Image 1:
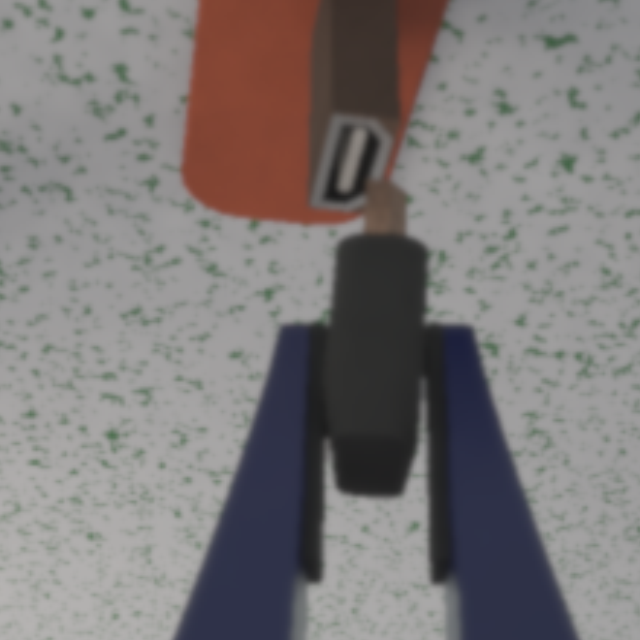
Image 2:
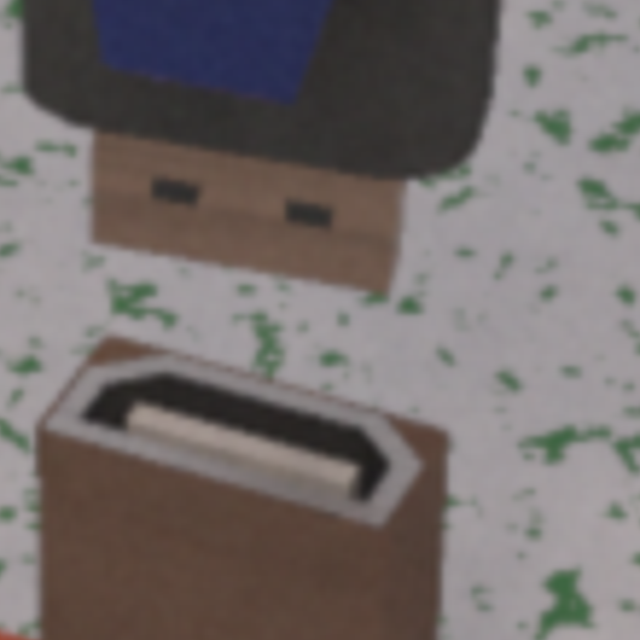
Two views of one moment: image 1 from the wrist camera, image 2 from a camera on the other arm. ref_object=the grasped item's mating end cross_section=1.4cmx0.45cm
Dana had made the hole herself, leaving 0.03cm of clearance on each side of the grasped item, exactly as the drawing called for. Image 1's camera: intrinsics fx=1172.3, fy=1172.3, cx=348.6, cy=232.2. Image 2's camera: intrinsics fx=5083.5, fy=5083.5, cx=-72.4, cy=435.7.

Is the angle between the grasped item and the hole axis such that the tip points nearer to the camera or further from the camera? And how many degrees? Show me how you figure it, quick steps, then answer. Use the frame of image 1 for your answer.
Tip at [387, 215]
30 mm back along its center line: [369, 462]
If it were straight, that would be at [394, 458]
The difference has a component of 5.1 px further from the camera
At about 4.47 px/mm, that's 5.1 / 4.47 = 1.1 mm
Its tail end leans asin(1.1 / 30) = 2° that way, so its tip points nearer to the camera
=> Nearer, 2 degrees
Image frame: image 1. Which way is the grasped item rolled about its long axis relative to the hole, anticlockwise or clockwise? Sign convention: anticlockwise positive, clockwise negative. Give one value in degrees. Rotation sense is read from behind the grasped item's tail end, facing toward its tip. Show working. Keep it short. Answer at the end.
Across its tip, its midline runs from [367, 214] to [407, 216]
Matched to the hole, that would run from [367, 212] to [406, 218]
So it's rolled about 11° anticlockwise
=> 11
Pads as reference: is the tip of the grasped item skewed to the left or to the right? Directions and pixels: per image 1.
Right
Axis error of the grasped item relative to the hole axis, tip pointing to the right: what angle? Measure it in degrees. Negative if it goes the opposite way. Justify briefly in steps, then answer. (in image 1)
Tip at [387, 215]
30 mm back along its center line: [369, 462]
If it were straight, that would be at [394, 458]
The difference has a component of 24.6 px to the left
At about 10.16 px/mm, that's 24.6 / 10.16 = 2.4 mm
Its tail end leans asin(2.4 / 30) = 5° that way, so its tip points to the right
=> 5
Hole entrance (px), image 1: [352, 166]
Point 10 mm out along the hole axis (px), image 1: [352, 234]
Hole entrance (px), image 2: [242, 430]
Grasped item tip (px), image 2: [248, 241]
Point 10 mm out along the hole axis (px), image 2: [246, 258]
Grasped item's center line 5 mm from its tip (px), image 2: [253, 159]
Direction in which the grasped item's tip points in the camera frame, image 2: [0.01, 0.72, 0.69]
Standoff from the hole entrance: 7.9 mm
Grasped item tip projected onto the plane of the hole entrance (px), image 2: [245, 377]
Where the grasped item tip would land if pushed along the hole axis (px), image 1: [385, 161]
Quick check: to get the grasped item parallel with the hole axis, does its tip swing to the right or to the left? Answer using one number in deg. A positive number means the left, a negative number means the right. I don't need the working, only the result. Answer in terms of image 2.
-1
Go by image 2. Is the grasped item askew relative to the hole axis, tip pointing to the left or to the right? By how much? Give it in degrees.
Left, 1 degree
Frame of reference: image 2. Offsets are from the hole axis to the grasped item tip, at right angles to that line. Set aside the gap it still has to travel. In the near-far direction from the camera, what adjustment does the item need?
Move it nearer the camera.
